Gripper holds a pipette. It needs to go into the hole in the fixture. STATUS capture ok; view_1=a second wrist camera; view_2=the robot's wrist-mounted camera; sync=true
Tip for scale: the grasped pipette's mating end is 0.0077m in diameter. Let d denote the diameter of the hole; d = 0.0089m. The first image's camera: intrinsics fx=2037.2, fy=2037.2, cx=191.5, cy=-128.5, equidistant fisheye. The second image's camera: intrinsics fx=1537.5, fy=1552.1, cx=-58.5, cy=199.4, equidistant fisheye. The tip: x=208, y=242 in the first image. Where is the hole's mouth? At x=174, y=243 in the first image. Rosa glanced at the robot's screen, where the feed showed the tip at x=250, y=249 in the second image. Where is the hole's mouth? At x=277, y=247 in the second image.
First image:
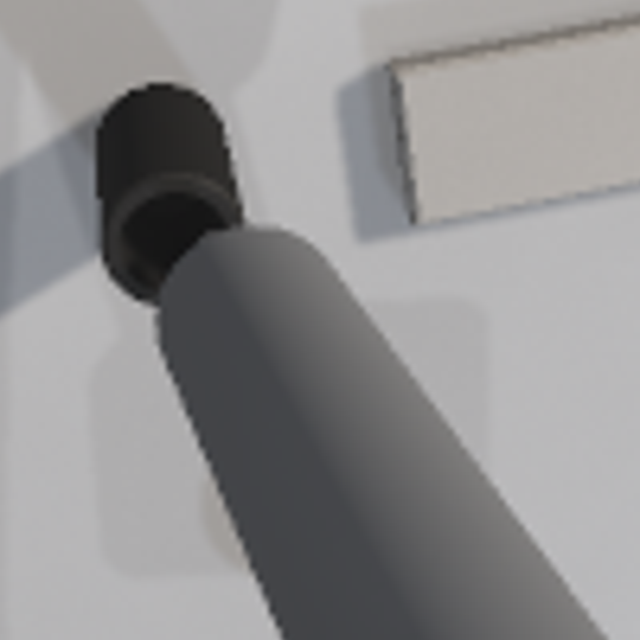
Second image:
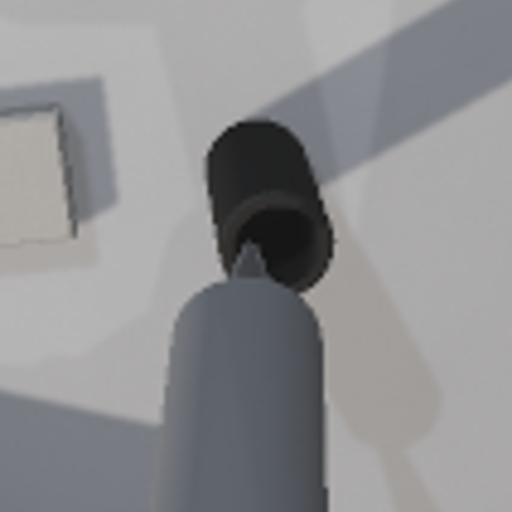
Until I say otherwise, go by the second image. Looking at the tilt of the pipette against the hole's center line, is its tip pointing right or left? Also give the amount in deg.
Right, 7°

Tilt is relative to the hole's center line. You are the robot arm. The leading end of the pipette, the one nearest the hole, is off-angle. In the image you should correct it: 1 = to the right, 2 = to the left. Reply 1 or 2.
2

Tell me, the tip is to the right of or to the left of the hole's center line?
Left

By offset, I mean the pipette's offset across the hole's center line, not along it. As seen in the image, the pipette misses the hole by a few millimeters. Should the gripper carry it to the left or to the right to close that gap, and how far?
To the right, 3 mm

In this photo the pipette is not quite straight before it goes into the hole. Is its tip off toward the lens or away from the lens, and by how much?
Toward the lens, 4°

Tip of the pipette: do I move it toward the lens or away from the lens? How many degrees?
Away from the lens, 4°
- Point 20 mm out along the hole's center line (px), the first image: x=189, y=353
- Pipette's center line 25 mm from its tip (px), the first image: x=269, y=350
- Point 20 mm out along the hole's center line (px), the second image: x=299, y=336
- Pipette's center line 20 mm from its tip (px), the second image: x=246, y=355
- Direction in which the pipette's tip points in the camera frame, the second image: [0.19, -0.44, 0.87]
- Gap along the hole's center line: 0 mm
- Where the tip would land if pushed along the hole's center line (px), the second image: x=250, y=248
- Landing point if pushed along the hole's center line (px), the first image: x=208, y=241

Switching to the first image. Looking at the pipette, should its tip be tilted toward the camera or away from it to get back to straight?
toward

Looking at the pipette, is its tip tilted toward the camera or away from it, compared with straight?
away
